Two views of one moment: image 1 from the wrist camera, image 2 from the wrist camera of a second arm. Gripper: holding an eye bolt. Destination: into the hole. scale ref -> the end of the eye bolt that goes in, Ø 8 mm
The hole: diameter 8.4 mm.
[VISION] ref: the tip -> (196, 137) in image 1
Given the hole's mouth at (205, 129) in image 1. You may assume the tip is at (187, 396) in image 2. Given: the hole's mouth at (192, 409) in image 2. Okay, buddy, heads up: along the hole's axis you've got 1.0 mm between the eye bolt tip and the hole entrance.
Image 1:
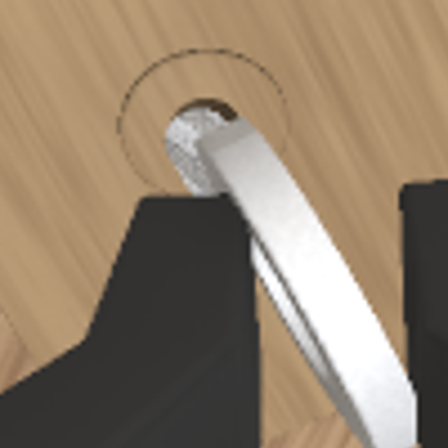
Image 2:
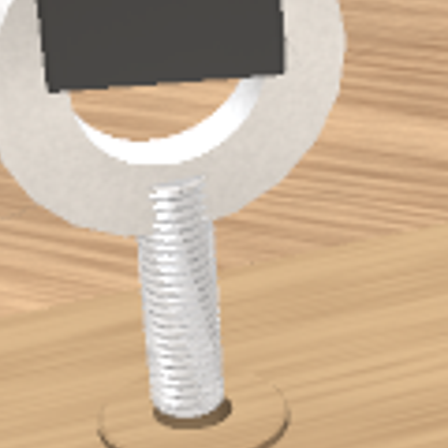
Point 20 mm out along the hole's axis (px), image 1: (225, 203)
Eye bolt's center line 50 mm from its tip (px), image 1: (343, 340)
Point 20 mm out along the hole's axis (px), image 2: (178, 237)
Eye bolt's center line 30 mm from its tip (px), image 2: (169, 154)
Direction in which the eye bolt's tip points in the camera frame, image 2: [0.08, 0.86, 0.50]
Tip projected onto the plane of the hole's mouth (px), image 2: (188, 404)
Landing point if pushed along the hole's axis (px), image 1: (195, 134)
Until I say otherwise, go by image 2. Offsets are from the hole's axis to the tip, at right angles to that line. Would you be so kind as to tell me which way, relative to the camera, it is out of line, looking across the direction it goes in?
Away from the camera
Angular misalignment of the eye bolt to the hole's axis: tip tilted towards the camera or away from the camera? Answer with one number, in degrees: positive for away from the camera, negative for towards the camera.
+9
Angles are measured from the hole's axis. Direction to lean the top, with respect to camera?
Away from the camera.
